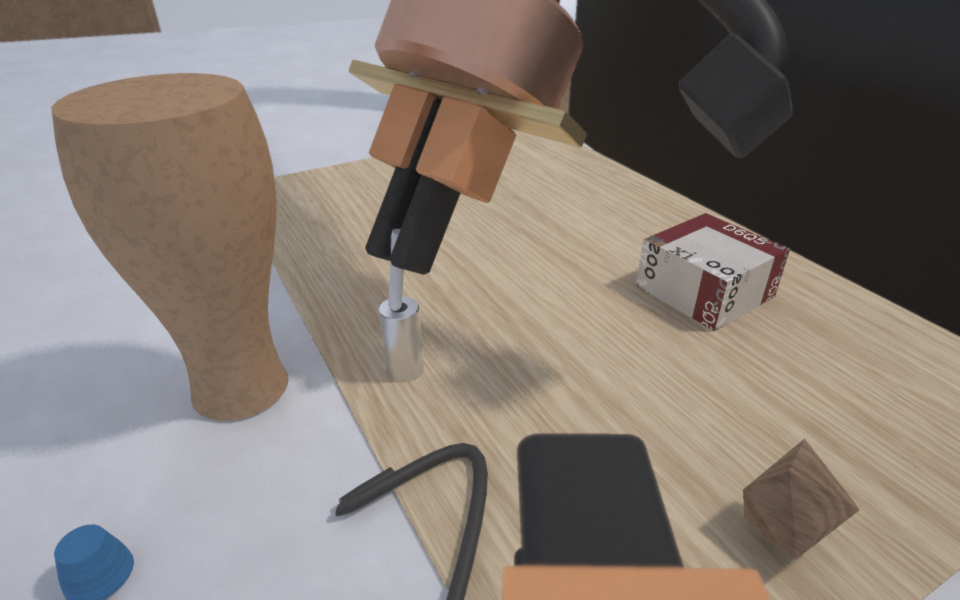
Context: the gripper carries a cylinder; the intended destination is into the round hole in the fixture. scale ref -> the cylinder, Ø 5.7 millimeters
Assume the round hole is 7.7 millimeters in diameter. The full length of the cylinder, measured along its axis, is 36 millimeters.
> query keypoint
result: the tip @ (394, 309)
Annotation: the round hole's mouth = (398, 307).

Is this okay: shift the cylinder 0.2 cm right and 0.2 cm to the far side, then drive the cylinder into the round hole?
Not yet. Swing the cylinder's upper end 8 degrees left and 6 degrees to the near side, pivoting on its tip. Then make that move, and push it straight in.
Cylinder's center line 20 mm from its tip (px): (397, 267)
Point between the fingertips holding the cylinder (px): (396, 264)
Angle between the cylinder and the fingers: 26 degrees
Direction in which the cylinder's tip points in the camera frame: [-0.12, 0.88, 0.46]
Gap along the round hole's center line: 0.0 cm
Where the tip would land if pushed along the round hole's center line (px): (394, 310)
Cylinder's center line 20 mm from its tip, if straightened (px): (390, 269)
